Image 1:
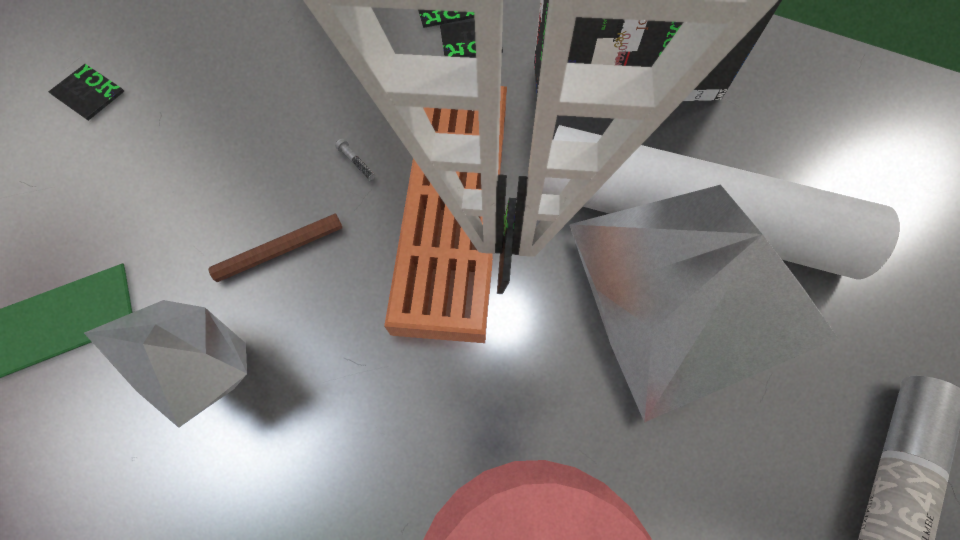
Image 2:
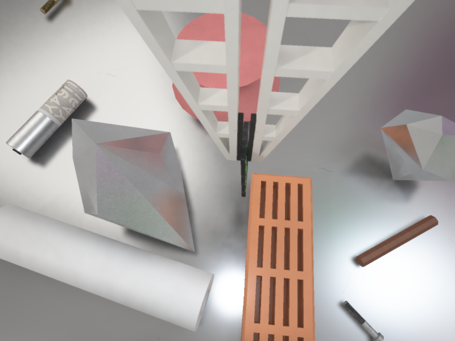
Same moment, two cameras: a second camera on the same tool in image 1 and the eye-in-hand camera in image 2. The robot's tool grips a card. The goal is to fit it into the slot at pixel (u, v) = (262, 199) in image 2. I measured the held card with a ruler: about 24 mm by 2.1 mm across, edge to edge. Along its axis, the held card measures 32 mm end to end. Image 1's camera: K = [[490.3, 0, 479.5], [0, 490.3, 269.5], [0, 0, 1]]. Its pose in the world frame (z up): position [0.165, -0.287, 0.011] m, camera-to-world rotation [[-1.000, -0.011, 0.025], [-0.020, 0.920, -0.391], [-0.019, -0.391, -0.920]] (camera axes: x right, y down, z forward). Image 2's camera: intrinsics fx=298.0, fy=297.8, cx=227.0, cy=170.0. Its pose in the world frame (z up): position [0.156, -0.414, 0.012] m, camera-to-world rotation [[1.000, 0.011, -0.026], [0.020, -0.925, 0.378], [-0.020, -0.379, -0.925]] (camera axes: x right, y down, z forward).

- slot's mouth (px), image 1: (469, 288)
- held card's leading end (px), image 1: (502, 259)
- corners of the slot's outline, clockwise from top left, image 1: (468, 259), (476, 260), (470, 318), (461, 317)
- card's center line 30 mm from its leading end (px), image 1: (508, 240)
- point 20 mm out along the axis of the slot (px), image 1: (467, 269)
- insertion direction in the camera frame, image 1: [0.02, 0.39, 0.92]
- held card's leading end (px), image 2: (245, 178)
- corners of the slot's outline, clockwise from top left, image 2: (261, 180), (266, 181), (264, 218), (259, 218)
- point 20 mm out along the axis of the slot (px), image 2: (265, 189)
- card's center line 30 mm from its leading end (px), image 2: (244, 142)
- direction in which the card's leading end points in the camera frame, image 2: [0.05, 0.59, 0.80]
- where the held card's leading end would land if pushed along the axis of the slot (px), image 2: (243, 196)
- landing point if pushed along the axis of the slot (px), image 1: (500, 292)
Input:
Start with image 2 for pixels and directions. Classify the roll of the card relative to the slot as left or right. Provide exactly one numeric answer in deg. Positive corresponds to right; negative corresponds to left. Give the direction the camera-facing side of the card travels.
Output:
0
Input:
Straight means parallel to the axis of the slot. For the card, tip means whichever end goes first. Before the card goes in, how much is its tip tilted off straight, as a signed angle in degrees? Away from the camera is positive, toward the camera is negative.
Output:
-13°
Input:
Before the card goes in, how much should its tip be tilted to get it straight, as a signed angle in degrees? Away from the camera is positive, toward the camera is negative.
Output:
+13°
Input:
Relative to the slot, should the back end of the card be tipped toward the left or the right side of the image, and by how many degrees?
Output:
Toward the right side, 5 degrees
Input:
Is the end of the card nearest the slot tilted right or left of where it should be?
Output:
right
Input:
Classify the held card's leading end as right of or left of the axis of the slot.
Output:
left
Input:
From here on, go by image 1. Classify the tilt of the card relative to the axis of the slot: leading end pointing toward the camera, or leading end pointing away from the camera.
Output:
away
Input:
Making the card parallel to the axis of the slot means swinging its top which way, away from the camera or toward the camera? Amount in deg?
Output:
away, 14°
